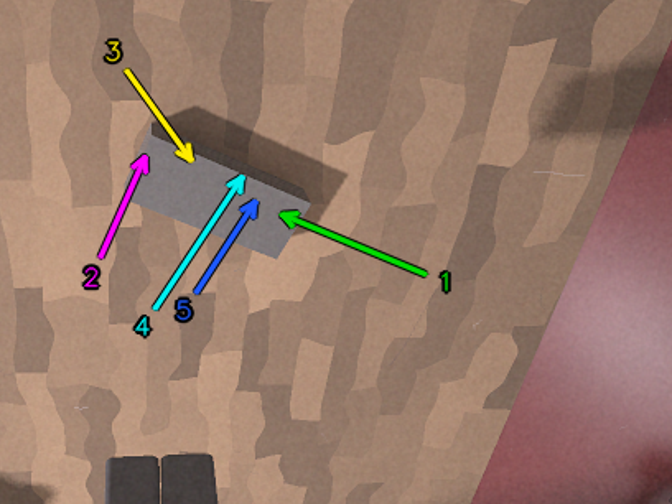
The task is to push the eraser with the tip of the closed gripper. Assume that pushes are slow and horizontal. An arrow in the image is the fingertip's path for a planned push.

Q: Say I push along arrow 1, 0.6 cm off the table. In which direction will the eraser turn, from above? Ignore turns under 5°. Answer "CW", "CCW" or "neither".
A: neither
